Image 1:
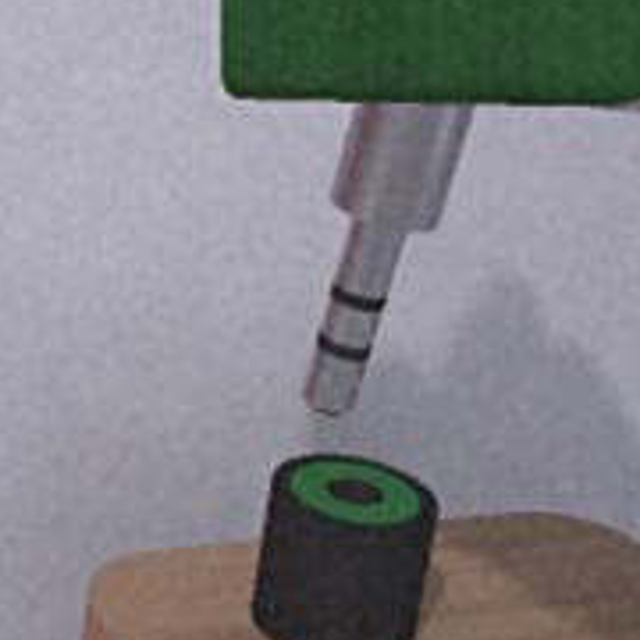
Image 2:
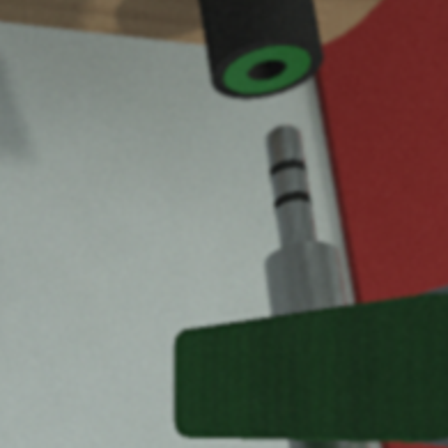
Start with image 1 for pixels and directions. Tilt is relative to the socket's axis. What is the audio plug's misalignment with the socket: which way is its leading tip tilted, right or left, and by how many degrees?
Left, 6.2 degrees
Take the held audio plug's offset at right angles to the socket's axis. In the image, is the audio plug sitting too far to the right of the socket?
No
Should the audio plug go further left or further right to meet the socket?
right
